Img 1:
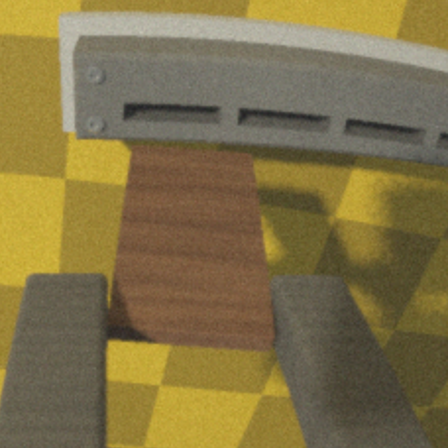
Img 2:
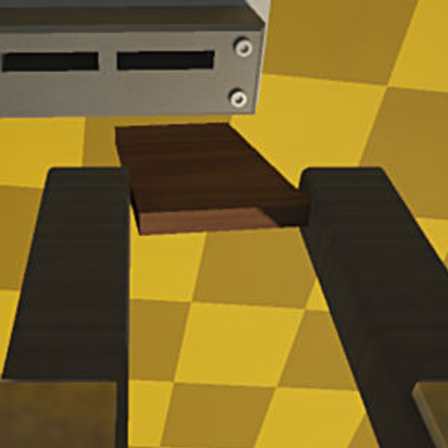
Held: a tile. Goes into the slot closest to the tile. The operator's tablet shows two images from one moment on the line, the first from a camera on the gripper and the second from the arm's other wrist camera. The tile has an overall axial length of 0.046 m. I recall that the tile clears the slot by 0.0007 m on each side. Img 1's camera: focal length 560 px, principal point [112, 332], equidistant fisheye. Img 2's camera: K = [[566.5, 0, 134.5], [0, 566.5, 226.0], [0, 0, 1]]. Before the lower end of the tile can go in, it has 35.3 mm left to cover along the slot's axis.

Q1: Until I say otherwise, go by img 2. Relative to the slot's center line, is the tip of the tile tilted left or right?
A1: Left

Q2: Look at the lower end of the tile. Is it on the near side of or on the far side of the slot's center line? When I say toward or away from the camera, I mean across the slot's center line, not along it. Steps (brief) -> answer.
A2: Img 2: tip at [171, 132], slot at [165, 60]
Img 1: tip at [191, 155], slot at [172, 113]
Let g be the gap along the axis, d the offset away from img 2's camera, and s the offset to the right in img 2
s ≈ -2.4 mm
In img 2 it looks 14.2 mm out along the axis: 0.31 g + 0.95 d + 0.02 s = 14.2
In img 1 it looks 9.0 mm out along the axis: 0.35 g - 0.94 d + 0.04 s = 9.0
Solving: g = 35.3 mm, d = 3.5 mm
=> Far side

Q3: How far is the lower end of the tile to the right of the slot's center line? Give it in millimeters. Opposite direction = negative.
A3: -2.4

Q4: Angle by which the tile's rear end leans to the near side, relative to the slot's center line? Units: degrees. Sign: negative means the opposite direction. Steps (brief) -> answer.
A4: If it were straight, the tile would be seen about 25° from end-on
It's seen about 18° from end-on
Its rear end leans 25 - 18 = 7° to the near side, so its tip points to the far side
=> 7
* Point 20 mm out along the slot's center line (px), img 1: [177, 143]
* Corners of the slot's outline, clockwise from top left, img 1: [123, 103], [221, 106], [220, 124], [123, 120]
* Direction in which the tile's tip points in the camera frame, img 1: [0.10, -0.78, 0.61]
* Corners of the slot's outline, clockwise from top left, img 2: [116, 51], [215, 50], [213, 69], [116, 70]
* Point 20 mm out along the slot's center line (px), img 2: [172, 87]
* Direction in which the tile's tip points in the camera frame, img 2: [-0.10, -0.41, 0.91]
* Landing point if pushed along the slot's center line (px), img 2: [159, 75]
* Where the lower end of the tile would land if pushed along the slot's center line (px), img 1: [179, 99]
